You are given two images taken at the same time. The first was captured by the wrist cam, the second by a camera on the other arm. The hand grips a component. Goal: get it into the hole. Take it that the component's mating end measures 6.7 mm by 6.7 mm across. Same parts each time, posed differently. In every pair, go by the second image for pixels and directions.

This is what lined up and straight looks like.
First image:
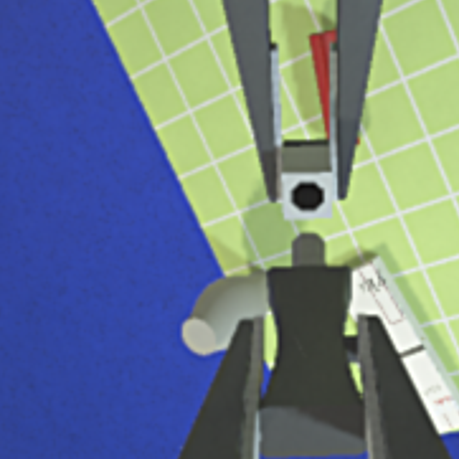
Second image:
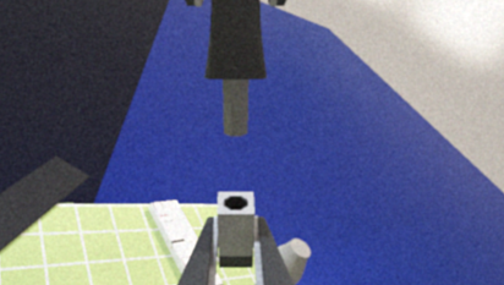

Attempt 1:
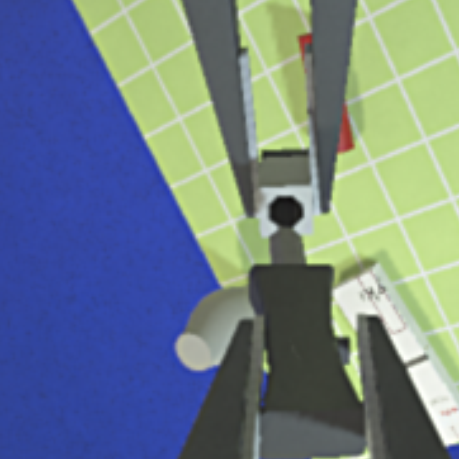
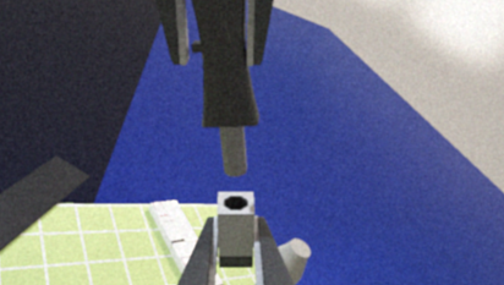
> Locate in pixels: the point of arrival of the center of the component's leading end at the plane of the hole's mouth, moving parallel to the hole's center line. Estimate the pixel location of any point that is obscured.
[235, 199]

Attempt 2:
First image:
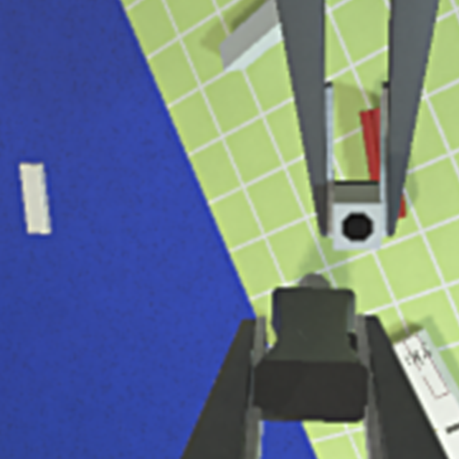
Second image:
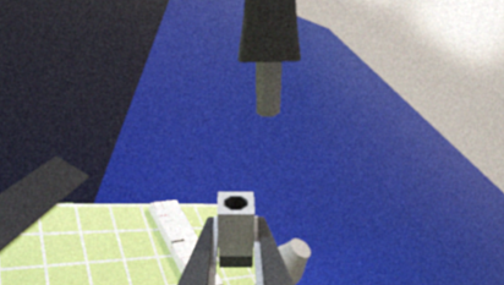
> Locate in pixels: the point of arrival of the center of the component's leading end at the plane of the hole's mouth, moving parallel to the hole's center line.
[263, 195]

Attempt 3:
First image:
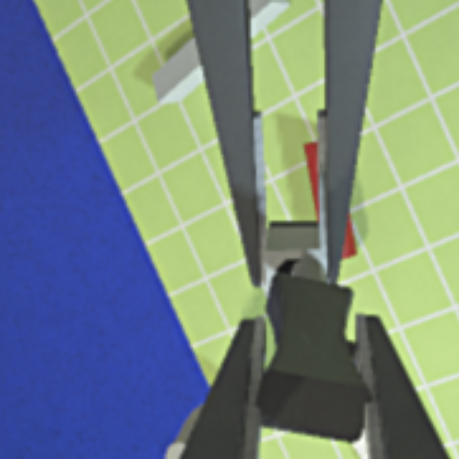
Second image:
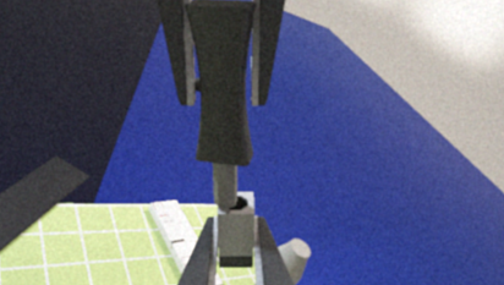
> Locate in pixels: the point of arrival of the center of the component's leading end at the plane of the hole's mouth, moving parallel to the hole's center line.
[225, 204]
